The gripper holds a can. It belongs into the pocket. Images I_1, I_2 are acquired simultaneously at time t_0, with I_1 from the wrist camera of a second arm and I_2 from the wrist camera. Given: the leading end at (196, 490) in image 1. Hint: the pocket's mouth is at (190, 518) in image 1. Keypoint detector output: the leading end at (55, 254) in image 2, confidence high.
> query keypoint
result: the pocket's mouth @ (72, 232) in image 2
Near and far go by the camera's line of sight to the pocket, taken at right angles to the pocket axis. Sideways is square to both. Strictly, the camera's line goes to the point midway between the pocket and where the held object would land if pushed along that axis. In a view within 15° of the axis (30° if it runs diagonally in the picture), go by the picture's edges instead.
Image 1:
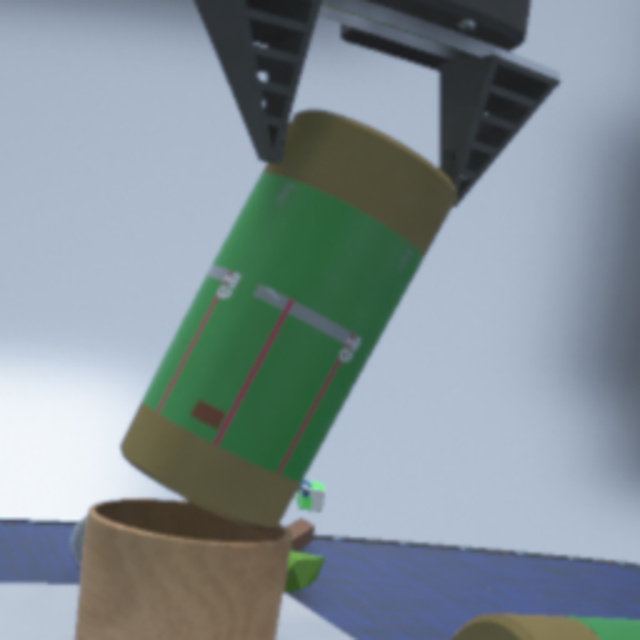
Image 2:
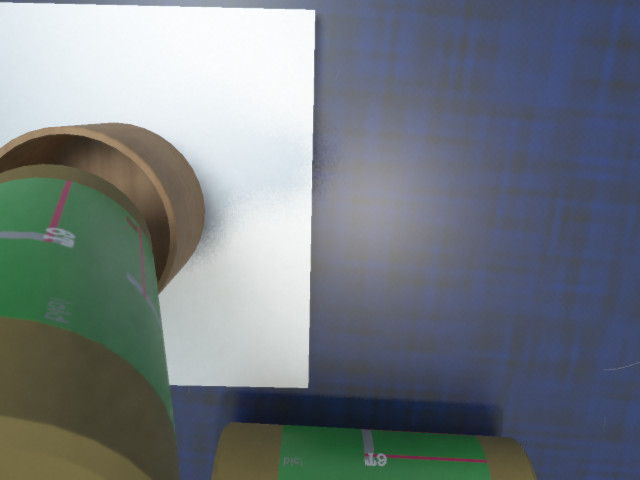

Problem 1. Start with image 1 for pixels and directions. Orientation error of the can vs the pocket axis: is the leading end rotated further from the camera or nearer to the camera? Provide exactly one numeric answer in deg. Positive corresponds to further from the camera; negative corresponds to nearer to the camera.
-1
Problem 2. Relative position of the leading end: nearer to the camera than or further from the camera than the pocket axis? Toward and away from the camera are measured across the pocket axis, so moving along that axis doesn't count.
Nearer
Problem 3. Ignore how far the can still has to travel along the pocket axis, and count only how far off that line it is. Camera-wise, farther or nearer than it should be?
Nearer
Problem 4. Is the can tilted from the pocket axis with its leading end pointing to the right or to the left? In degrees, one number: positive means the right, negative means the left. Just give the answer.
-19
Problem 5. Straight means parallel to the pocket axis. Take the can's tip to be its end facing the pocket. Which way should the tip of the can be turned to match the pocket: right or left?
Right
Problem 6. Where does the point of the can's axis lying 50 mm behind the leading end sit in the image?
(272, 344)
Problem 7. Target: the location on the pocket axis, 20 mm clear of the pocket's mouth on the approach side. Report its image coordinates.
(198, 455)
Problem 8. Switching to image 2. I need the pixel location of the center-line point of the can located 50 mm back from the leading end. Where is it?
(30, 337)
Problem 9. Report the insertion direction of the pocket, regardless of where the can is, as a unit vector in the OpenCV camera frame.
[0.00, -0.22, 0.97]
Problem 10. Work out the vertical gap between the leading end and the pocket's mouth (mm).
9.9 mm
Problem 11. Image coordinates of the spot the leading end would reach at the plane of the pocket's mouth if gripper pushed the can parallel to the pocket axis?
(69, 246)
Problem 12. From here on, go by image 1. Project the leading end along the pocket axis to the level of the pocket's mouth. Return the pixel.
(191, 521)
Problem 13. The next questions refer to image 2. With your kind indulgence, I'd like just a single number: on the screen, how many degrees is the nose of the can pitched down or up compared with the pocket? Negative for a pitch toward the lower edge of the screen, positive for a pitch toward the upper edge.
+15°
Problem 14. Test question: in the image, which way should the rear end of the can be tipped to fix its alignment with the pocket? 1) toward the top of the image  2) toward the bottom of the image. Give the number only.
1
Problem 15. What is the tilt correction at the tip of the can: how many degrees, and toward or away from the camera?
13° toward the camera
